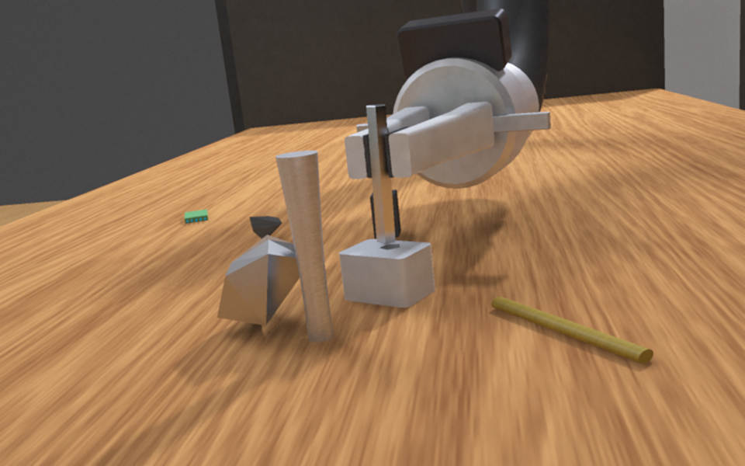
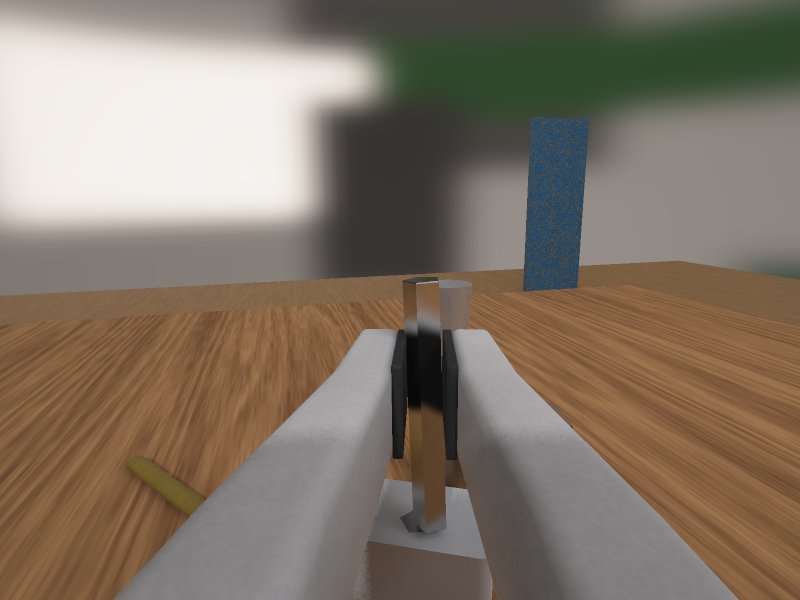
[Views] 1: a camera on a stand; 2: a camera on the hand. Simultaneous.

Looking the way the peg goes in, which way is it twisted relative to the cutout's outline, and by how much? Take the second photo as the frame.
Counterclockwise, 10°
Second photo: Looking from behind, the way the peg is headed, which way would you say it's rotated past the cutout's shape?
Counterclockwise.
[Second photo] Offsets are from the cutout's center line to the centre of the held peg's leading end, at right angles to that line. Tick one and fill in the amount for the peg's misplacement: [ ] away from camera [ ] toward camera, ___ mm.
Toward camera, 3.1 mm
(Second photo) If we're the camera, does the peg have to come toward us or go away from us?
away from us
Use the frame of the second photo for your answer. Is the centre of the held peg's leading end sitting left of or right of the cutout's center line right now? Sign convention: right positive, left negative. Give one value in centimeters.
0.33
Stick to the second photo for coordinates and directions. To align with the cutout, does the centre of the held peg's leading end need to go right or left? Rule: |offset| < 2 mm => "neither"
Left
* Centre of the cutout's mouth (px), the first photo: (390, 246)
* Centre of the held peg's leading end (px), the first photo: (386, 241)
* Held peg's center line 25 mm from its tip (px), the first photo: (382, 192)
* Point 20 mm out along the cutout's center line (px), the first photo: (386, 207)
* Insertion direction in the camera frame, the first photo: [0.11, 0.97, 0.24]
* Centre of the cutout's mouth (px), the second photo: (419, 520)
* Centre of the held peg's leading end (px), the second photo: (431, 522)
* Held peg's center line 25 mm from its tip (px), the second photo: (428, 438)
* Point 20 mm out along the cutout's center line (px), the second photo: (419, 456)
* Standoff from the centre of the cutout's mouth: 0.19 cm
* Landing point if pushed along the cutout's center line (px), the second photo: (431, 528)
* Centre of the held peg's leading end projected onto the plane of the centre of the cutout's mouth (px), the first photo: (386, 244)
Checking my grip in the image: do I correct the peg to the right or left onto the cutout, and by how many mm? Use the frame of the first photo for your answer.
Right, 1.7 mm
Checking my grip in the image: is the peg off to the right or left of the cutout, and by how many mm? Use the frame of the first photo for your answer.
Left, 1.7 mm
